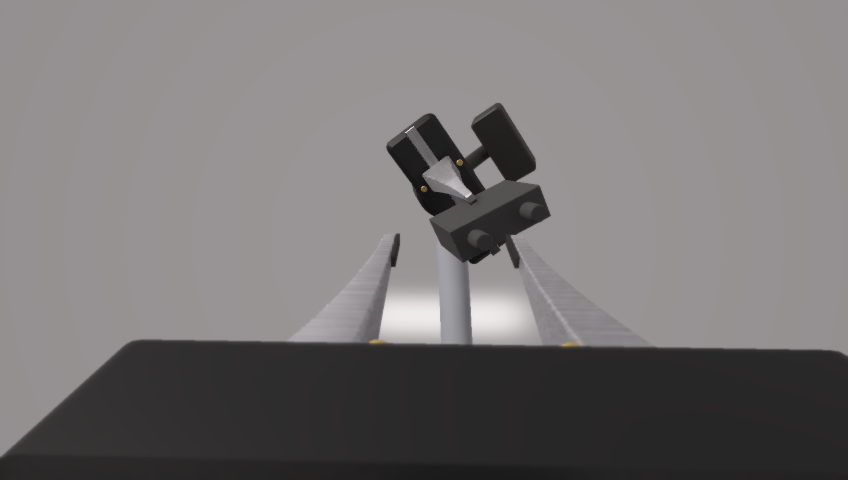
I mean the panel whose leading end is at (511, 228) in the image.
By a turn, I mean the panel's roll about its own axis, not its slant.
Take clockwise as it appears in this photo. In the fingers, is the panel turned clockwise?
yes

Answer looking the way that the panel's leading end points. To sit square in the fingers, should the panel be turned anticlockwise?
no

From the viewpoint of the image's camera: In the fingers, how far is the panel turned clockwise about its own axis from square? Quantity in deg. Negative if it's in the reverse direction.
+11
